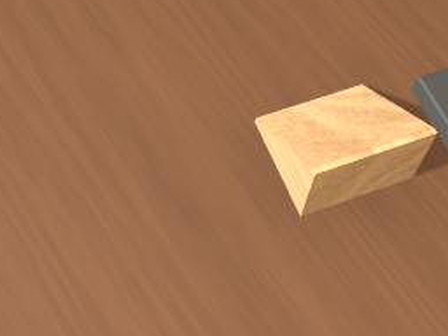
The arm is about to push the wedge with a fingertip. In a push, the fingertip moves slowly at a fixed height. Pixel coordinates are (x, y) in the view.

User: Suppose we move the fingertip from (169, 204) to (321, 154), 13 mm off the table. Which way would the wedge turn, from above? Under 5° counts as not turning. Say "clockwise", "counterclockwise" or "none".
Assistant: none
